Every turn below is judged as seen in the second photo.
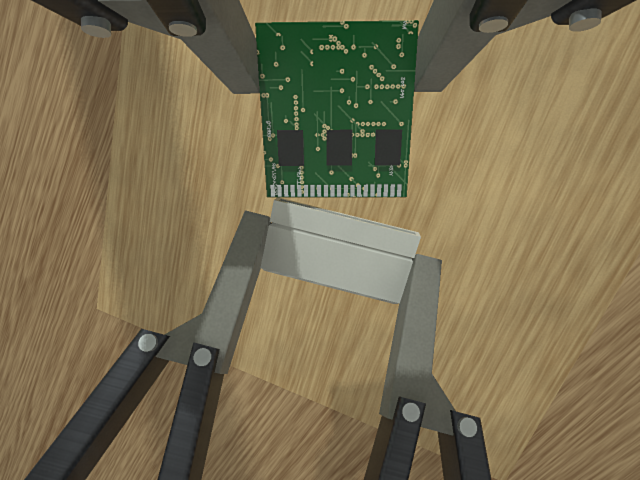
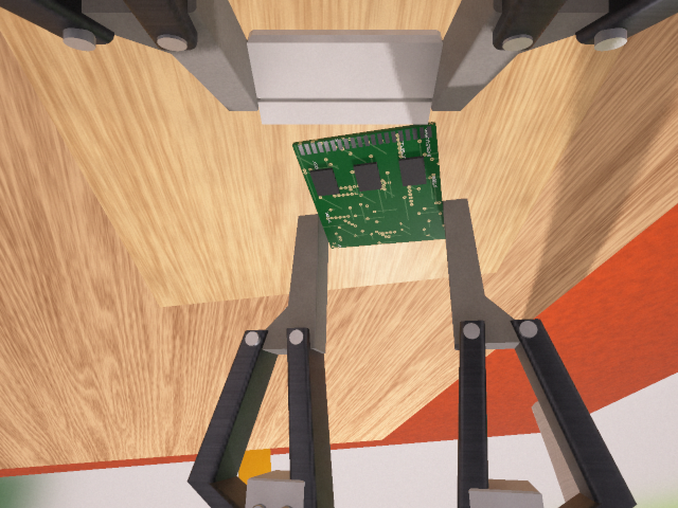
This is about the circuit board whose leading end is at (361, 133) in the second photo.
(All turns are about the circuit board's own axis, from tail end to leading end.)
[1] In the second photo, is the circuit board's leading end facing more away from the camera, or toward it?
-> Toward
